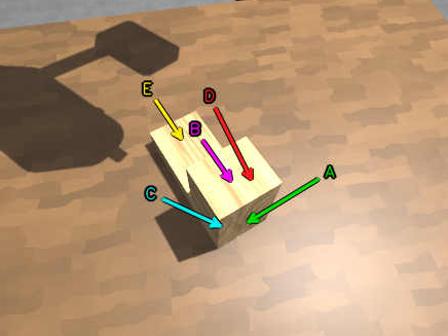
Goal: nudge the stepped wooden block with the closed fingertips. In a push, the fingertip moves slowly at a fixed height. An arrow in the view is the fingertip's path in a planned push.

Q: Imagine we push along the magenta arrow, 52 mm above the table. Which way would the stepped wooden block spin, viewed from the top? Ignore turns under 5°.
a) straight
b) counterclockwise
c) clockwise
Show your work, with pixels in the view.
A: The push goes from (203, 141) to (230, 180).
In the view, it goes mostly down.
The center of mass is at (217, 182). Projected to the push's height, it's at (217, 163).
The push's line passes through the center of mass.
Pushing down, through the center of mass, slides it with almost no turn.
Answer: a
